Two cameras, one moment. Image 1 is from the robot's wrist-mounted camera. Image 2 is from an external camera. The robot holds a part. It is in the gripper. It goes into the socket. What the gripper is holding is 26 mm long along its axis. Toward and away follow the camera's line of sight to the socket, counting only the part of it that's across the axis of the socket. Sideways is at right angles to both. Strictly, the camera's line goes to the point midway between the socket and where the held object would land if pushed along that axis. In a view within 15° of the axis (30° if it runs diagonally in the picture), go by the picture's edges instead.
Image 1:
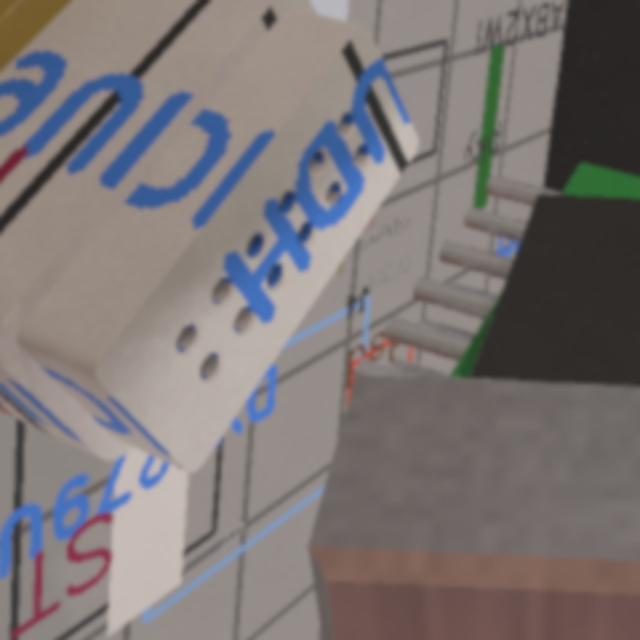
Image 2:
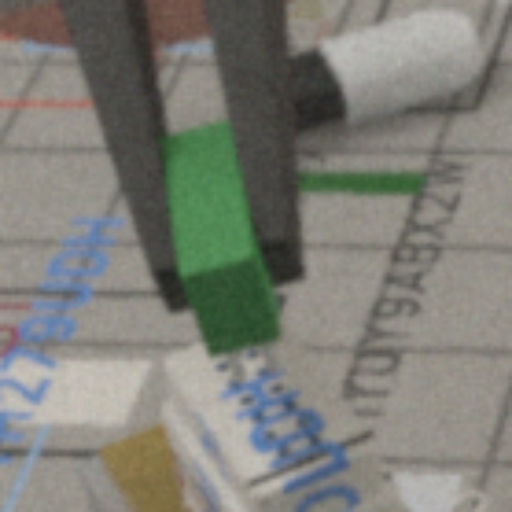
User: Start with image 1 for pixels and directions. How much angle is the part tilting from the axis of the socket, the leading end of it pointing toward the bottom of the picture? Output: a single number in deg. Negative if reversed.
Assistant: 3
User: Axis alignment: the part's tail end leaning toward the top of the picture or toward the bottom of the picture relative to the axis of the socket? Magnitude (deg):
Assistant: 3 degrees up
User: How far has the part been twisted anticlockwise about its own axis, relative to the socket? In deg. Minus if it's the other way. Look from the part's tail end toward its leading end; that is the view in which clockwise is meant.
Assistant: -17
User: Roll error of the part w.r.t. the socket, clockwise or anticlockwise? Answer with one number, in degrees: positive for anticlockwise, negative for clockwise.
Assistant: -17
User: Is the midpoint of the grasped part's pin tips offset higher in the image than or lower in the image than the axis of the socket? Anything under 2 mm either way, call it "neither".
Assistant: neither
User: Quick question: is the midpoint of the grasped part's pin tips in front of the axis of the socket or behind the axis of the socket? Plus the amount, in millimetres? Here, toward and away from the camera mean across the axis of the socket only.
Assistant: 0.1 mm behind
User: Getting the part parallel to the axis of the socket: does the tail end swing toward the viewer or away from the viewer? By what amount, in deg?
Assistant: 8 degrees toward
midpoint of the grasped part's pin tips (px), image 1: [432, 289]
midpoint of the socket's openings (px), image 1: [282, 239]
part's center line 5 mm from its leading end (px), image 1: [482, 304]
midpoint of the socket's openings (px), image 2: [267, 401]
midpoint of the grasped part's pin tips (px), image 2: [248, 316]
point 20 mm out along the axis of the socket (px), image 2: [244, 300]
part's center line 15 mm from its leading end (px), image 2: [224, 247]
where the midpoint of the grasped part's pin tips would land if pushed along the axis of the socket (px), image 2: [268, 402]
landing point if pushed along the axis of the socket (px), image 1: [284, 238]
